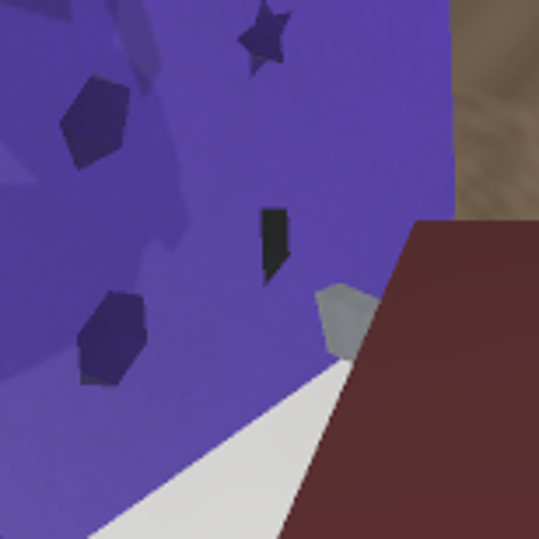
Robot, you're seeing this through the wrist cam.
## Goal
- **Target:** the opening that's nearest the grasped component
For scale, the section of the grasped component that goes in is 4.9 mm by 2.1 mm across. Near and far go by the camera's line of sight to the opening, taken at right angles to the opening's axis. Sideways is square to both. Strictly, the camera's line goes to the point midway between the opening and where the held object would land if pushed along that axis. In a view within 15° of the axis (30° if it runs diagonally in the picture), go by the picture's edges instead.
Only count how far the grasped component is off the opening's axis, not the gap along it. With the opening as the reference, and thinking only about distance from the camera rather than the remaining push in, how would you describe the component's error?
Closer to the camera than the target
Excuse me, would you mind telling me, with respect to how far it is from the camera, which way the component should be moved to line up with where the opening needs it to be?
Farther from the camera
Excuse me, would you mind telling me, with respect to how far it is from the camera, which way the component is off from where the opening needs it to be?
Too near the camera
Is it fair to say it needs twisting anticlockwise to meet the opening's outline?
No
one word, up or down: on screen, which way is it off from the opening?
down
